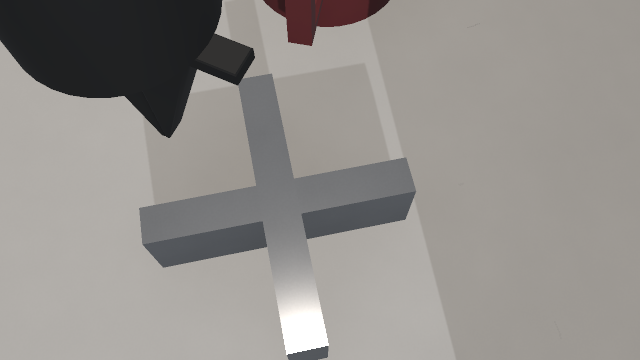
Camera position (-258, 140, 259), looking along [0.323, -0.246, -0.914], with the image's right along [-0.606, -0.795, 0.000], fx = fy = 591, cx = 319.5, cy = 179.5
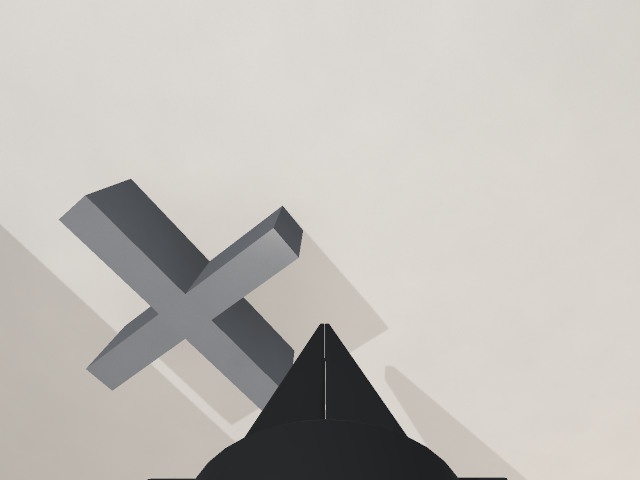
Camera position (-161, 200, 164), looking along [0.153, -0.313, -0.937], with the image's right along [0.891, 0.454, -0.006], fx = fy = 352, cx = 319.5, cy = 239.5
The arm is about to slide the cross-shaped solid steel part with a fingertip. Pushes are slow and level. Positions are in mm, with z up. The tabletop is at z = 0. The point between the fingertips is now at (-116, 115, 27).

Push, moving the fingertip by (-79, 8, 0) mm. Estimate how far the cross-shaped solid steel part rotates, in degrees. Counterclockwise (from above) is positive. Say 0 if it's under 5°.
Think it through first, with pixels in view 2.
The push goes from (324, 332) to (165, 243).
In view 2, it goes mostly left.
The center of mass is at (198, 297). Projected to the push's height, it's at (190, 308).
The push's line passes above the center of mass.
Pushing left, above the center of mass, turns it counterclockwise.
Answer: 37

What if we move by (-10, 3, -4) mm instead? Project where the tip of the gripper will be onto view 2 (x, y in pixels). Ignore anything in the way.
(308, 312)

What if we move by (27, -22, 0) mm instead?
(352, 387)

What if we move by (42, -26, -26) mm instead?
(369, 368)
